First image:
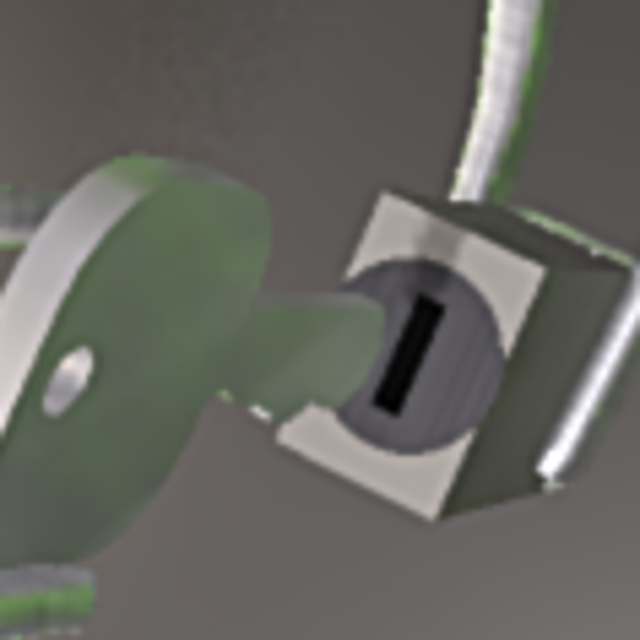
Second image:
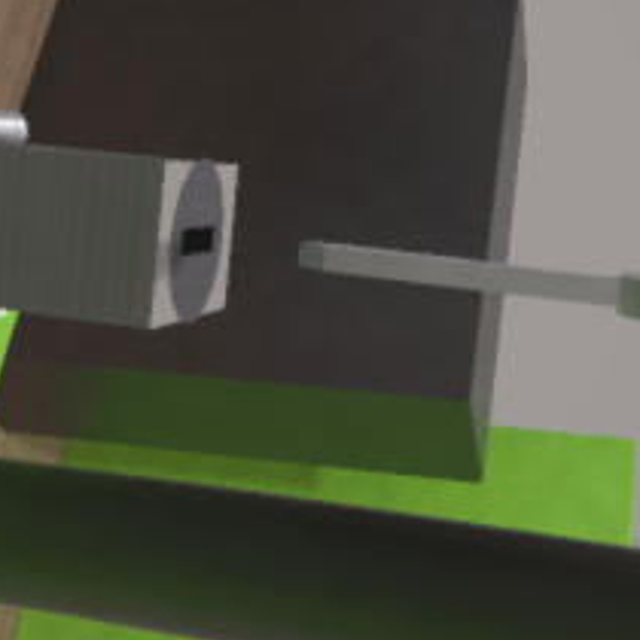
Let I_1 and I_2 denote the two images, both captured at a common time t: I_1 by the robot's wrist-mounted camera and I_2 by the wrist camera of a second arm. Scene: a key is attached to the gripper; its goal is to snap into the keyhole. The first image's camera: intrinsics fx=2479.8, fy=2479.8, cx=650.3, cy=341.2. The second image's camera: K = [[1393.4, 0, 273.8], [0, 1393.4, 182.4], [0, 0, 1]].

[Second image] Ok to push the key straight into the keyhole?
Yes. It's lined up and straight, so push it straight in.
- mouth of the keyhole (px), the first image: x=408, y=356
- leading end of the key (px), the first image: x=361, y=357
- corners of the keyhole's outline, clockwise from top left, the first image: x=418, y=292, x=447, y=306, x=398, y=419, x=369, y=404
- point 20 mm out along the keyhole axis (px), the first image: x=307, y=362
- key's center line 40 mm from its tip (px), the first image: x=100, y=366
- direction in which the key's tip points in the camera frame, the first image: [0.25, -0.01, 0.97]
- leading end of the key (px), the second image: x=302, y=253
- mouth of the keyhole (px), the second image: x=197, y=240
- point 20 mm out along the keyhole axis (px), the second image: x=417, y=265
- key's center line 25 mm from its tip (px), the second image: x=592, y=288
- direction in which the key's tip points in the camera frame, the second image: [-0.96, -0.10, 0.27]
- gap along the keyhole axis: 10 mm
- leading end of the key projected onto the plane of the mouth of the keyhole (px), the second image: x=196, y=241
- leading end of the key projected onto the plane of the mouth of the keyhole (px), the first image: x=408, y=354

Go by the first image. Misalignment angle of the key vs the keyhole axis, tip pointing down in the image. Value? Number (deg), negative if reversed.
0.6

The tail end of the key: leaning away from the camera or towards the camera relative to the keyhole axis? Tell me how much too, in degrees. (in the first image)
away, 0.1°

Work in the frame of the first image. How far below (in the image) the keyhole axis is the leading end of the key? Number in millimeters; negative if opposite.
0
